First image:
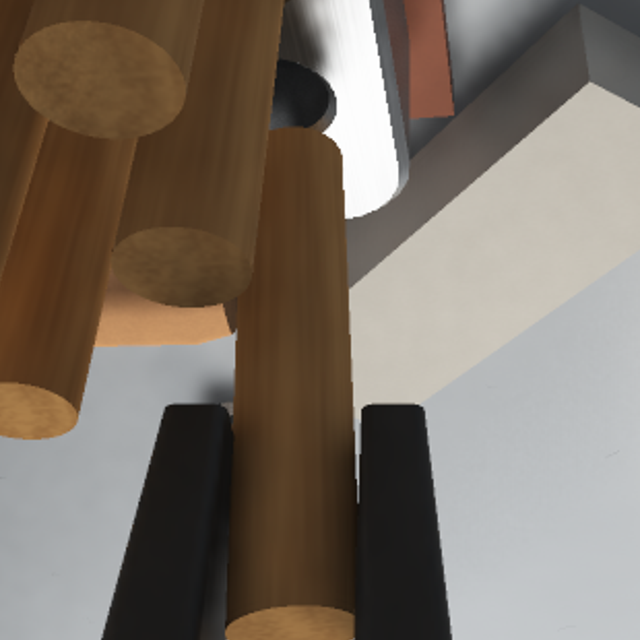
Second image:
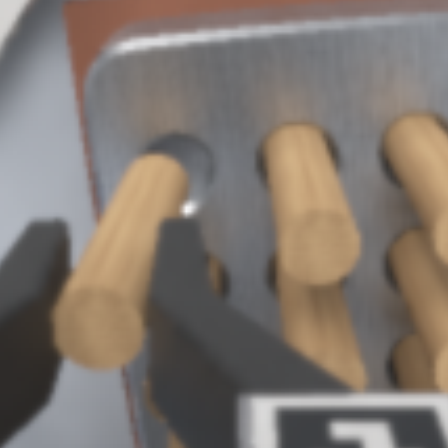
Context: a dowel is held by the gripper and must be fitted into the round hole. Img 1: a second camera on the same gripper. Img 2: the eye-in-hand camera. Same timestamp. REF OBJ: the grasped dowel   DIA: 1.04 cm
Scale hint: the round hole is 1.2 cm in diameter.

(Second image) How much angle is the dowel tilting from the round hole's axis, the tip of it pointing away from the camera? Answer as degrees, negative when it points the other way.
-1
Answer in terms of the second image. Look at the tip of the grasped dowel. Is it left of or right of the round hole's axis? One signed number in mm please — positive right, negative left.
-3
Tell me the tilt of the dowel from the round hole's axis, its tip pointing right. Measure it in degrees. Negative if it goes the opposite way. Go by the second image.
4
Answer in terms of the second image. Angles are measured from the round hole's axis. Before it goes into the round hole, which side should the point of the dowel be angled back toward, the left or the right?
It should be angled back toward the left.
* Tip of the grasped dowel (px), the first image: (292, 160)
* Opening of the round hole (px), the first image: (273, 103)
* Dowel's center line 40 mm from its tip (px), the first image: (294, 540)
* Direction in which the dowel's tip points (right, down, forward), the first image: [-0.07, -0.73, 0.68]
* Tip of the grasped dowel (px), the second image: (156, 186)
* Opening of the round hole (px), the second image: (175, 173)
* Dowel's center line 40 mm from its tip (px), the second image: (108, 301)
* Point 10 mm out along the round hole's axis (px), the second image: (172, 194)
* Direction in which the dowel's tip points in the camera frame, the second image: [0.07, -0.42, 0.90]
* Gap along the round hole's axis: 8 mm
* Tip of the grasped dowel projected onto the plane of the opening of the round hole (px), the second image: (159, 171)
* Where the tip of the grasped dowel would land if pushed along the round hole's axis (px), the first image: (298, 106)
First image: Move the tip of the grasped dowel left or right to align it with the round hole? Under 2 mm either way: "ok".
Left
